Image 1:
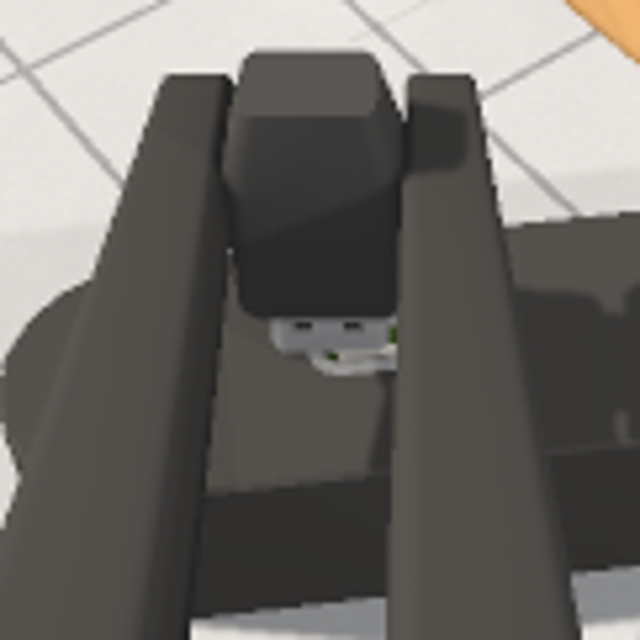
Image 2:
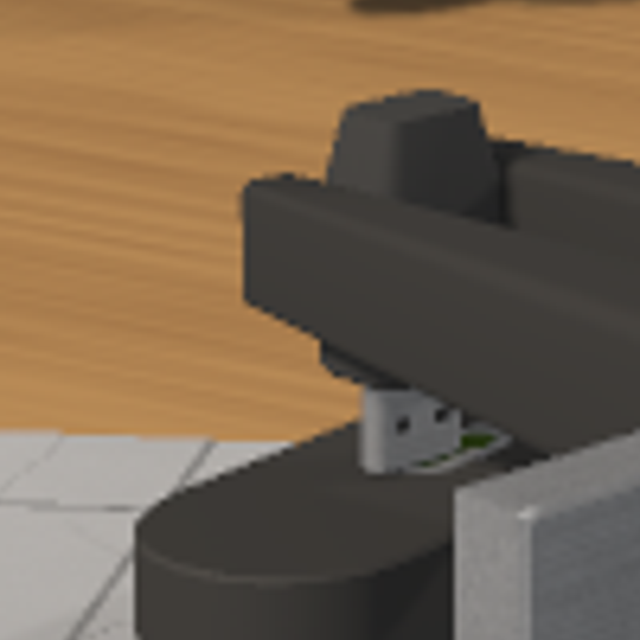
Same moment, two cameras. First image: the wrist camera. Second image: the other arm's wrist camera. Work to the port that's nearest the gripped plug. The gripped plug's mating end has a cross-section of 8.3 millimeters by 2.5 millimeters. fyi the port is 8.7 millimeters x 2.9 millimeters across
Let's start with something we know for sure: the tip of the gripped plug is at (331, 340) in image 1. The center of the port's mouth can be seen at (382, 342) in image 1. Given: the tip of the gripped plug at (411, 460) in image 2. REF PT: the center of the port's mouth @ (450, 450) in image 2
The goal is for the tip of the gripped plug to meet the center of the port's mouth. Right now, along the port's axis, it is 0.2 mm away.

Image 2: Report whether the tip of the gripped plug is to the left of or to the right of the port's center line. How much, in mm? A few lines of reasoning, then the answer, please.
Leading end at (411, 460), port at (450, 450)
Gap along the axis ≈ 0.2 mm
Pushed straight in, it lands at (411, 463)
Its miss has a component of 39.6 px left
Scale that way ≈ 14.2 px/mm
Offset = 39.6 / 14.2 = 2.8 mm
Answer: Left, 2.8 mm

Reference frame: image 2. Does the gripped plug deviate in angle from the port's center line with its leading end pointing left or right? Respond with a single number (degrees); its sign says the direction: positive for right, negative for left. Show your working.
Leading end at (411, 460)
20 mm back along its center line: (411, 188)
If it were straight, that would be at (407, 190)
The difference has a component of 3.6 px right
At about 14.51 px/mm, that's 3.6 / 14.51 = 0.2 mm
Its rear end leans asin(0.2 / 20) = 1° that way, so its leading end points left
Answer: -1

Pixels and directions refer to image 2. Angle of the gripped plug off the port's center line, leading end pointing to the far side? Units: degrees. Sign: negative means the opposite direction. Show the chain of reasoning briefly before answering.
Leading end at (411, 460)
20 mm back along its center line: (411, 188)
If it were straight, that would be at (407, 190)
The difference has a component of 1.4 px to the far side
At about 4.15 px/mm, that's 1.4 / 4.15 = 0.3 mm
Its rear end leans asin(0.3 / 20) = 1° that way, so its leading end points to the near side
Answer: -1

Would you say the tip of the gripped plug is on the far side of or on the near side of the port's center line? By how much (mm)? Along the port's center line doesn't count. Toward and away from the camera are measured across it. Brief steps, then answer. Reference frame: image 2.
Image 2: leading end at (411, 460), port at (450, 450)
Image 1: leading end at (331, 340), port at (382, 342)
Let g be the gap along the axis, d the offset away from image 2's camera, and s the offset to the right in image 2
s ≈ -2.8 mm
In image 2 it looks -0.6 mm out along the axis: 0.94 g + 0.35 d = -0.6
In image 1 it looks -3.6 mm across the axis (right is positive): 0.74 d + 0.68 s = -3.6
Solving: g = 0.2 mm, d = -2.3 mm
Answer: Near side, 2.3 mm

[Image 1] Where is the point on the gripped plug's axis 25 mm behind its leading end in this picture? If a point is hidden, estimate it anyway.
(309, 95)

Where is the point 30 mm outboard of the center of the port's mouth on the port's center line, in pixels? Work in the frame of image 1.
(354, 40)

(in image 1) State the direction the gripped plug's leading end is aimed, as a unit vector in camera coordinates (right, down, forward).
[0.00, 0.67, 0.74]

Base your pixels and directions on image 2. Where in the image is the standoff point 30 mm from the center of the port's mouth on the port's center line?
(446, 45)

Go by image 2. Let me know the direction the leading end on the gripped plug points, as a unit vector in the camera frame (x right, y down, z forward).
[-0.04, 0.97, 0.23]

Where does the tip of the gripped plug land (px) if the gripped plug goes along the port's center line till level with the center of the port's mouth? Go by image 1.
(331, 342)
